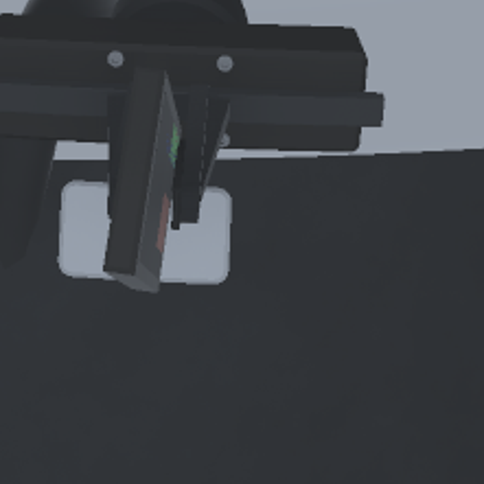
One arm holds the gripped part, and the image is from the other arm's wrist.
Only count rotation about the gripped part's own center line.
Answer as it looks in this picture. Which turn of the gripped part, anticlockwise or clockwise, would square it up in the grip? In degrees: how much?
5.3° anticlockwise

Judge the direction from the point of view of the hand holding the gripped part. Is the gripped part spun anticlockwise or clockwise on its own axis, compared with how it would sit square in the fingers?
Anticlockwise

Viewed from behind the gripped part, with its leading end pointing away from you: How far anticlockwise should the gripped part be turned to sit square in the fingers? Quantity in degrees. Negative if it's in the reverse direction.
-5.3
